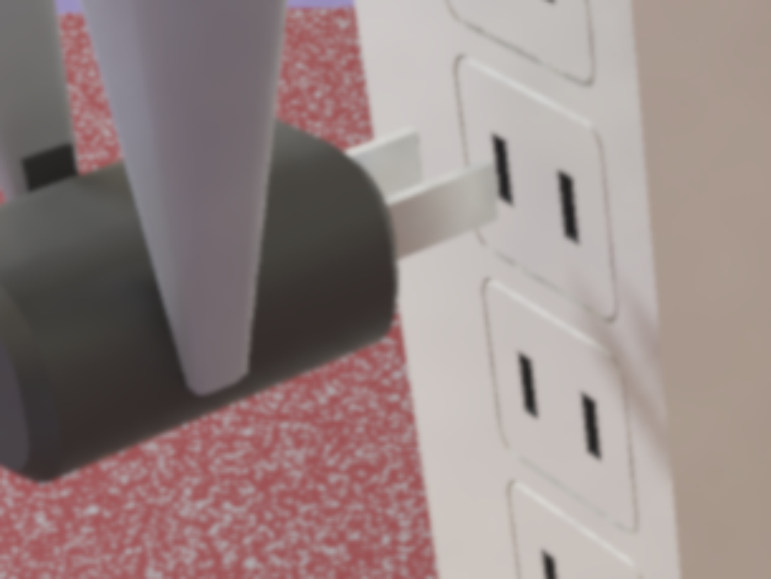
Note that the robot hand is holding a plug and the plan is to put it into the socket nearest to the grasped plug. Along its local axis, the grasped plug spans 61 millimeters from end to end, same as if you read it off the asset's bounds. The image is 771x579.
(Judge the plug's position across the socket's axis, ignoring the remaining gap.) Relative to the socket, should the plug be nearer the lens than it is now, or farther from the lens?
Nearer

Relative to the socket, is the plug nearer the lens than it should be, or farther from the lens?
Farther

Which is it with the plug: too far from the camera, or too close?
Too far from the camera, 2.9 mm.

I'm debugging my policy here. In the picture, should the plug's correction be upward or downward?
Downward

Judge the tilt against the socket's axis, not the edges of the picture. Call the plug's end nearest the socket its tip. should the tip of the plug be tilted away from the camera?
no

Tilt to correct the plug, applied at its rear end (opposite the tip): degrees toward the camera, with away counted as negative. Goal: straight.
-7°
